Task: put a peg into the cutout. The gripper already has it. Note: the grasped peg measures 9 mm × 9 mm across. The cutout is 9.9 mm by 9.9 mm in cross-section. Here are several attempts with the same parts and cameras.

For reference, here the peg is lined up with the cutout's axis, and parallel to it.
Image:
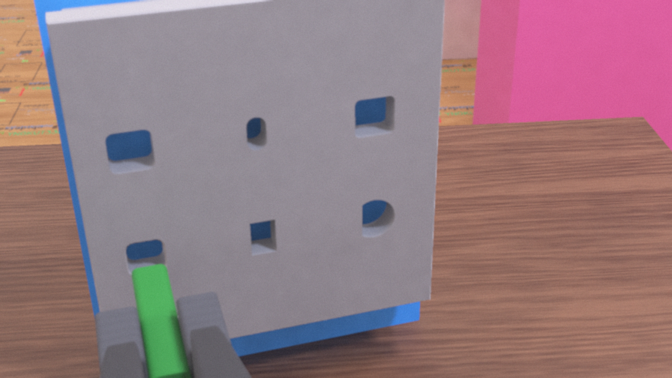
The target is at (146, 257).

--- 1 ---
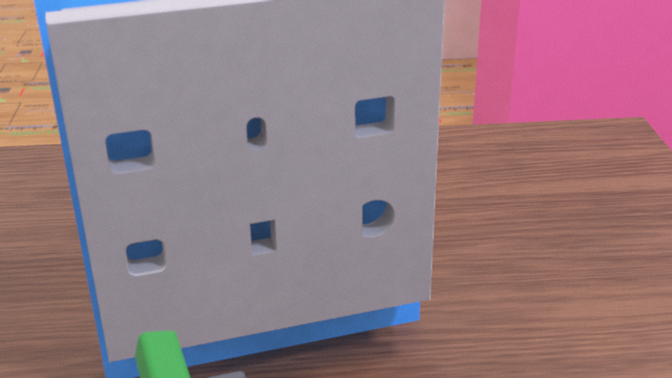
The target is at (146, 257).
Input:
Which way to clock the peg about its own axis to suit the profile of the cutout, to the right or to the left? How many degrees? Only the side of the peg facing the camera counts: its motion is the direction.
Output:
left, 14 degrees

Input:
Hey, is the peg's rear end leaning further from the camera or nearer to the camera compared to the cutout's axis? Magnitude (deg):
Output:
further, 7 degrees

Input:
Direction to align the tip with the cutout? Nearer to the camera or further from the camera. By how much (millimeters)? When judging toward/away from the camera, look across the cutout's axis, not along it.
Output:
0 mm

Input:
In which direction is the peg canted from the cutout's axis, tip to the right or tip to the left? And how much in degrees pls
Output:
left, 4 degrees

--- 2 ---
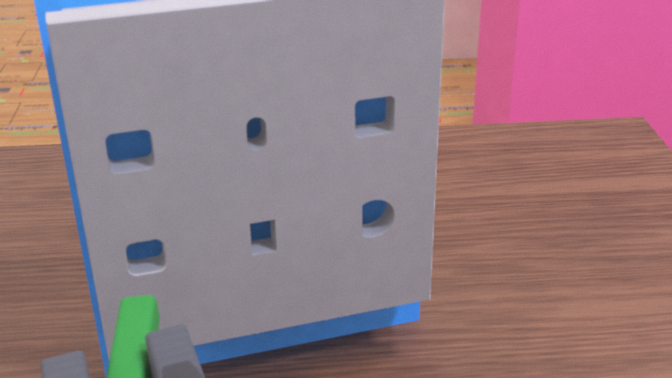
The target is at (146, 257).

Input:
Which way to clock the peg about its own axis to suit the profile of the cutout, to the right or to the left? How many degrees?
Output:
right, 3 degrees

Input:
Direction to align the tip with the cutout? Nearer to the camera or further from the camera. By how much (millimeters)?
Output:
nearer, 3 mm

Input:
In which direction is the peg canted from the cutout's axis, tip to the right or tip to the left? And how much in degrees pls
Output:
right, 11 degrees

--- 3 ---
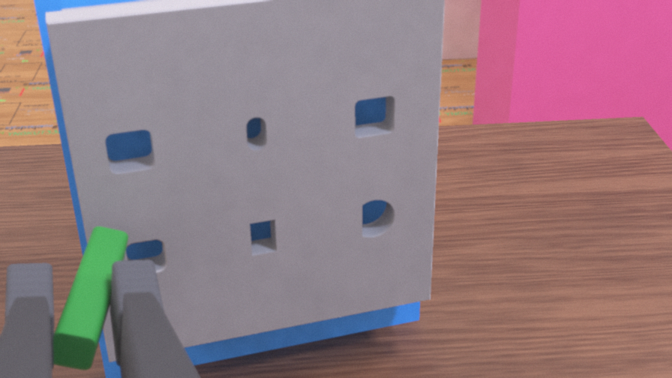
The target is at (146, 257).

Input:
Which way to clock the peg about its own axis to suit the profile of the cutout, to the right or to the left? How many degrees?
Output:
left, 17 degrees

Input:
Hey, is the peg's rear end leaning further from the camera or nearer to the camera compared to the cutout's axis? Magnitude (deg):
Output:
nearer, 1 degree

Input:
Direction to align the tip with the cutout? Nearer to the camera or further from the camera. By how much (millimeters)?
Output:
further, 11 mm

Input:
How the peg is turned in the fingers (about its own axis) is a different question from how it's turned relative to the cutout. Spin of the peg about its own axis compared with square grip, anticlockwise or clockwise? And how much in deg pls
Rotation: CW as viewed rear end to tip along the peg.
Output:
clockwise, 7 degrees

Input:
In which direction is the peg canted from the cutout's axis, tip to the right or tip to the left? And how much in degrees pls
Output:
right, 14 degrees

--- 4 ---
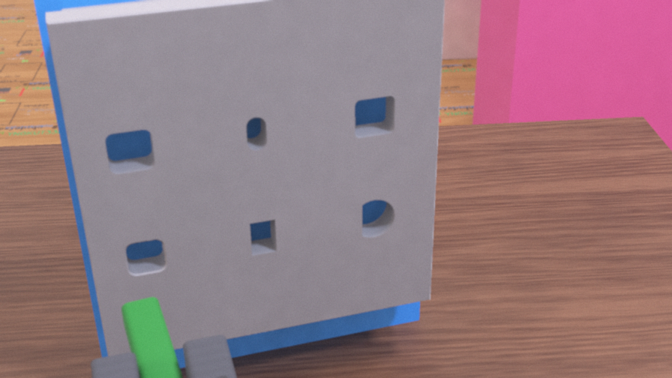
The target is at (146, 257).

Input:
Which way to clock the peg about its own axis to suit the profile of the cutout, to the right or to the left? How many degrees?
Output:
0 degrees

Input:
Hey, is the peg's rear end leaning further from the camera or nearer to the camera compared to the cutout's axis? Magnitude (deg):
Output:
further, 5 degrees

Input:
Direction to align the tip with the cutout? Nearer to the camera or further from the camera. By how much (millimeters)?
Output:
0 mm

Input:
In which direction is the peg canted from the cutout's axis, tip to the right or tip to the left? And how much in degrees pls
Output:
left, 4 degrees

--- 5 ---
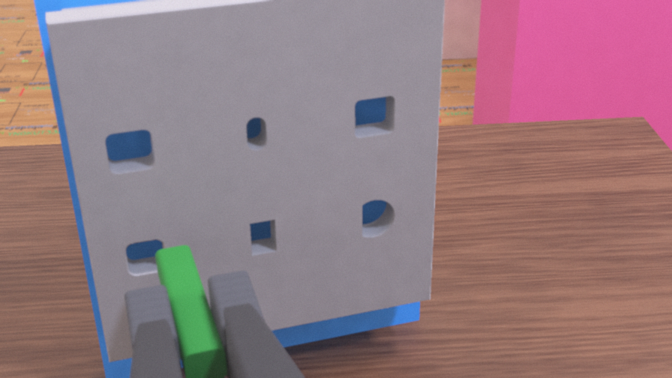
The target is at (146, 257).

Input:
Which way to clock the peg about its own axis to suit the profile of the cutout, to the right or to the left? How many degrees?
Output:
0 degrees

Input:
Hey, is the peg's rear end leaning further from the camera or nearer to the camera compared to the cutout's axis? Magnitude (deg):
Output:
0 degrees

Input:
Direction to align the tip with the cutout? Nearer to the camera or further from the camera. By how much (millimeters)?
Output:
further, 4 mm

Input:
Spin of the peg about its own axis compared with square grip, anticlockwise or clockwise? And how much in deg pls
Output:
0 degrees

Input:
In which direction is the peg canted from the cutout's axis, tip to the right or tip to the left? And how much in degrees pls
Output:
left, 2 degrees

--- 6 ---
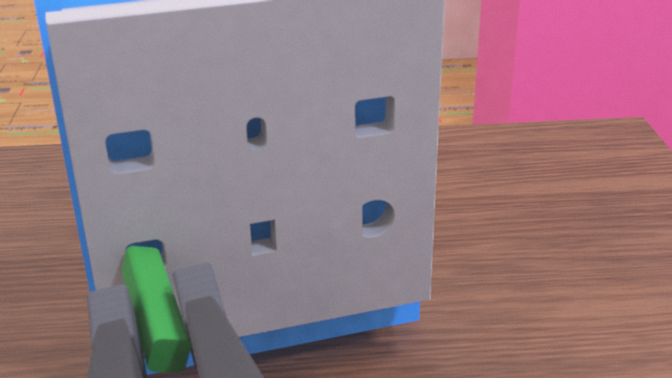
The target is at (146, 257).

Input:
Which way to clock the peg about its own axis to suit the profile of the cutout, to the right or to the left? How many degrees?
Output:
left, 19 degrees

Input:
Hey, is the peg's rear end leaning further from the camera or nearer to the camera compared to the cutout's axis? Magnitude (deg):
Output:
nearer, 2 degrees

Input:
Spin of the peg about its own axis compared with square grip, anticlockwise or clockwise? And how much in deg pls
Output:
clockwise, 24 degrees

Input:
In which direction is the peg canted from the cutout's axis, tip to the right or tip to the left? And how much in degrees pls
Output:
left, 4 degrees

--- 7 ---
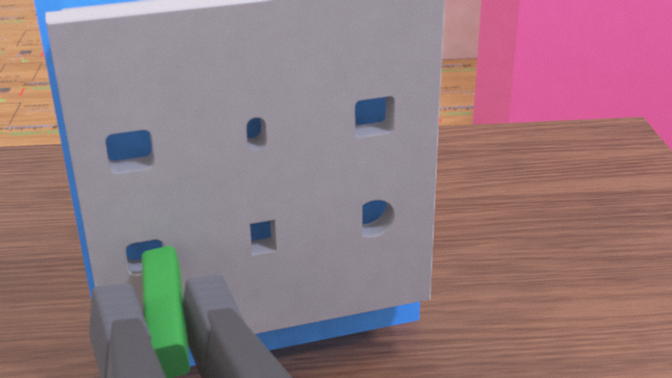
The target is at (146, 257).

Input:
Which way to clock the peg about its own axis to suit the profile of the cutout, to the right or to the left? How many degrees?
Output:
right, 7 degrees

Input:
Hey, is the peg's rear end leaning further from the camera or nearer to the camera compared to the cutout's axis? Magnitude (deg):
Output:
nearer, 2 degrees

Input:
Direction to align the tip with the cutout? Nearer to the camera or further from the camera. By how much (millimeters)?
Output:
0 mm

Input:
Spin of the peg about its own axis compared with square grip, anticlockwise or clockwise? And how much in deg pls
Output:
anticlockwise, 17 degrees

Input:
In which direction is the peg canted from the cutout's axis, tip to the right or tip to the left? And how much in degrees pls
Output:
right, 5 degrees
